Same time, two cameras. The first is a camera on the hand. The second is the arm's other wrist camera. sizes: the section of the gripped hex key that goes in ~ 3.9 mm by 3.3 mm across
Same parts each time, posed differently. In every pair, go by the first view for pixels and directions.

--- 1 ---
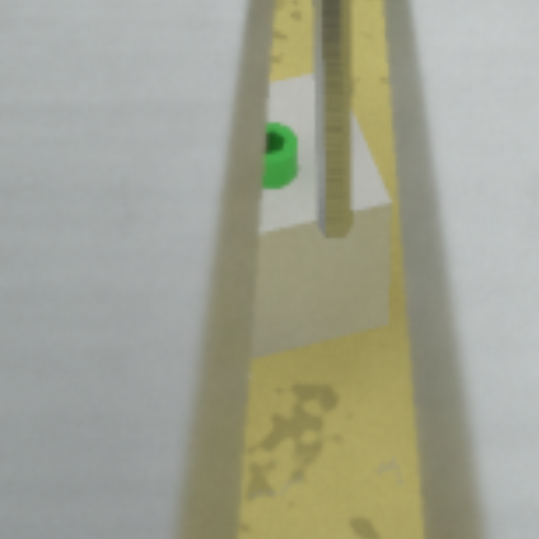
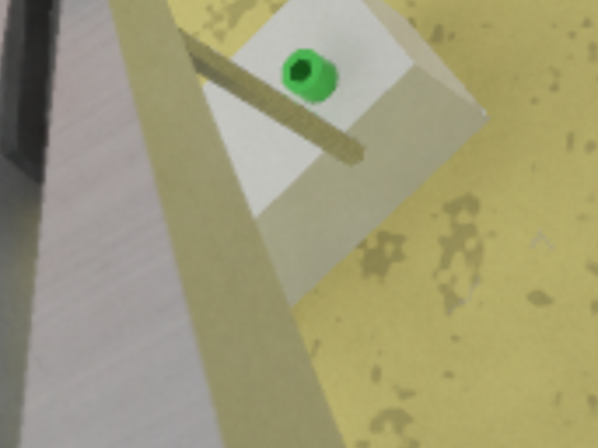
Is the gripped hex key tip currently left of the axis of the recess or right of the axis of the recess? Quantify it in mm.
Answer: Right, 7 mm
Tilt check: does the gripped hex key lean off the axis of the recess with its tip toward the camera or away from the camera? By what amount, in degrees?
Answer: Toward, 1 degree
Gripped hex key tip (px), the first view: (335, 228)

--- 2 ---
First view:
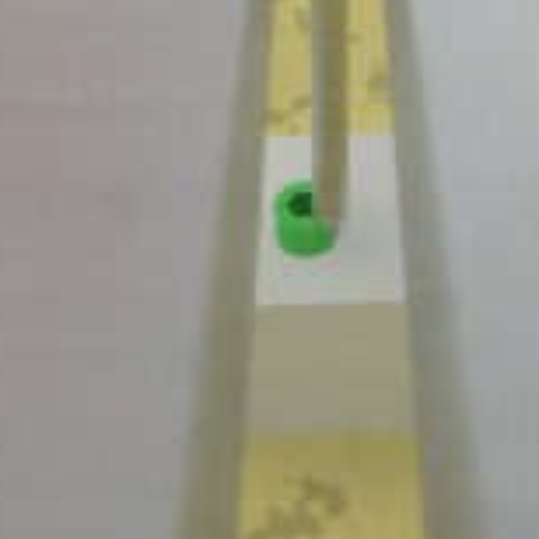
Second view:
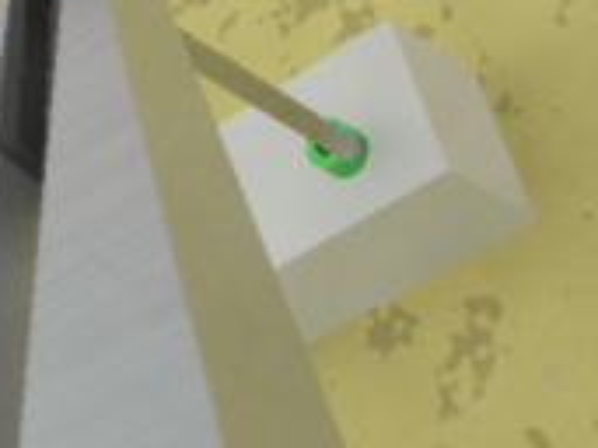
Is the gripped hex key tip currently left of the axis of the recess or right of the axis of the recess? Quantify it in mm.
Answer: Right, 3 mm
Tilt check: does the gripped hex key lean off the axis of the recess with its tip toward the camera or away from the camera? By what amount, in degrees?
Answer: 0 degrees
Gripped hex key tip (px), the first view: (329, 220)
